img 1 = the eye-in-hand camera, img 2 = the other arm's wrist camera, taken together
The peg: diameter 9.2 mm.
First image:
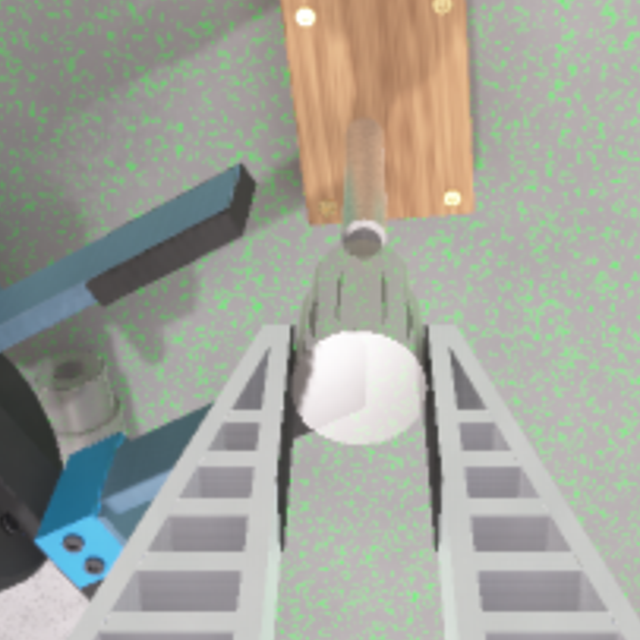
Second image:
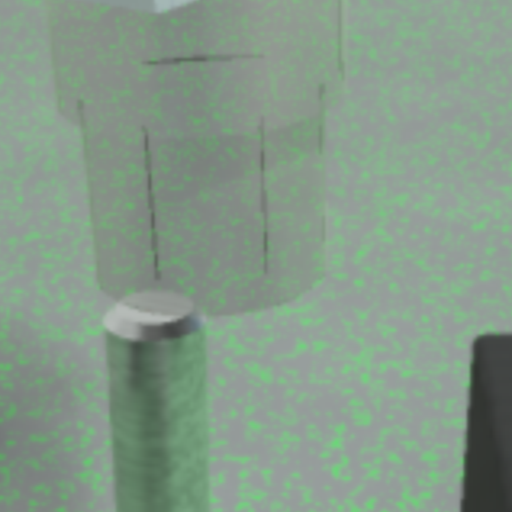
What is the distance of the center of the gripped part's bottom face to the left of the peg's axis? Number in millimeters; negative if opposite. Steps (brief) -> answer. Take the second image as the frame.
Leading end at (211, 270), peg at (154, 306)
Gap along the axis ≈ 5.0 mm
Pushed straight on, it lands at (212, 324)
Its miss has a component of 57.6 px to the right
Scale that way ≈ 11.4 px/mm
Offset = 57.6 / 11.4 = 5.1 mm
Final answer: -5.1

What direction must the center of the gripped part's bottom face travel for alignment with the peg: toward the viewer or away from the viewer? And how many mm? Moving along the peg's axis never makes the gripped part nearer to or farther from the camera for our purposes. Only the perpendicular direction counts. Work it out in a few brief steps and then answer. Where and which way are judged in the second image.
The second image: leading end at (211, 270), peg at (154, 306)
The first image: leading end at (361, 283), peg at (364, 242)
Let g be the gap along the axis, d the offset away from the second image's camera, and s the offset to the right in the second image
s ≈ 5.1 mm
In the second image it looks 2.8 mm out along the axis: 0.91 g + 0.41 d - 0.01 s = 2.8
In the first image it looks -0.4 mm across the axis (right is positive): 0.82 d + 0.57 s = -0.4
Solving: g = 4.9 mm, d = -4.0 mm
Final answer: 4.0 mm away

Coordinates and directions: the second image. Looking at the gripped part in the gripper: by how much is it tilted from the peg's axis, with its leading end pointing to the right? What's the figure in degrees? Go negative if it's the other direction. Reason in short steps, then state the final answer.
Leading end at (211, 270)
20 mm back along its center line: (197, 29)
If it were straight, that would be at (207, 30)
The difference has a component of 10.0 px to the left
At about 12.9 px/mm, that's 10.0 / 12.9 = 0.8 mm
Its tail end leans asin(0.8 / 20) = 2° that way, so its leading end points to the right
Final answer: 2

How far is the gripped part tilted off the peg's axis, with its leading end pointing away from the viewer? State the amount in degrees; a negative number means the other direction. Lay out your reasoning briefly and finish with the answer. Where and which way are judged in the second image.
If it were straight, the gripped part would be seen about 67° from end-on
It's seen about 68° from end-on
Its tail end leans 68 - 67 = 1° away from the viewer, so its leading end points toward the viewer
Final answer: -1

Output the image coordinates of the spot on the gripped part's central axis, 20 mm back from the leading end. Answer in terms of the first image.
(360, 334)

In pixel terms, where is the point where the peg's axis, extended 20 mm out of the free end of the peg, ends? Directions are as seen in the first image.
(364, 294)

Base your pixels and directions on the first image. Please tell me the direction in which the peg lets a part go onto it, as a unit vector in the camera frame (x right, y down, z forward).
[0.01, -0.51, 0.86]

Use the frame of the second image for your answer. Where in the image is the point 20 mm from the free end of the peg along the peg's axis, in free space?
(145, 81)

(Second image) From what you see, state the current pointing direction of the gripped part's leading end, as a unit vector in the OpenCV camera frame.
[0.05, 0.85, 0.52]

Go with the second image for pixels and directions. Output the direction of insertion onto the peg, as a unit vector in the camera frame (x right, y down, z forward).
[0.02, 0.85, 0.53]

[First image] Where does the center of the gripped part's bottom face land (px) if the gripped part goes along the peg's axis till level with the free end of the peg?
(361, 270)

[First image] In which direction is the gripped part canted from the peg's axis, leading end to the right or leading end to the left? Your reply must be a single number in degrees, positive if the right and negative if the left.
1
